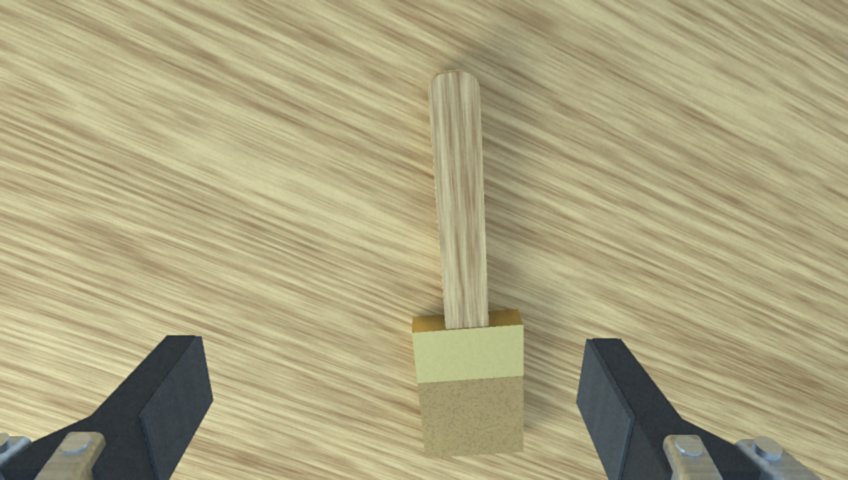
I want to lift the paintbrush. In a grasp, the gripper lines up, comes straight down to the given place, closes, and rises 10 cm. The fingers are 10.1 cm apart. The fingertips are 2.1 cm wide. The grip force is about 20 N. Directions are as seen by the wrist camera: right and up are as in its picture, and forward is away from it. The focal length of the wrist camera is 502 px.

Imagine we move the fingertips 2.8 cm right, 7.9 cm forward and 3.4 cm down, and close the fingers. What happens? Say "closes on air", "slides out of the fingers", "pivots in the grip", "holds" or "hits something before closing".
closes on air

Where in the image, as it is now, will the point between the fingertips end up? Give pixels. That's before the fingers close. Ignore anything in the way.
(471, 402)

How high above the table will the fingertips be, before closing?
2.1 cm

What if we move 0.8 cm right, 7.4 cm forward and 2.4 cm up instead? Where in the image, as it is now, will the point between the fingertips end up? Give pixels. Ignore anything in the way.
(425, 267)

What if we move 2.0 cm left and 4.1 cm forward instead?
(346, 340)

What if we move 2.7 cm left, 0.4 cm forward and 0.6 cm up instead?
(300, 345)

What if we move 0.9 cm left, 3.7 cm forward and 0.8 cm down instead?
(374, 364)

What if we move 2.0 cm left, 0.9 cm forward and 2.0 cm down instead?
(328, 431)

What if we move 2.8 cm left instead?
(292, 369)

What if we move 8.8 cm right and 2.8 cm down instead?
(719, 473)
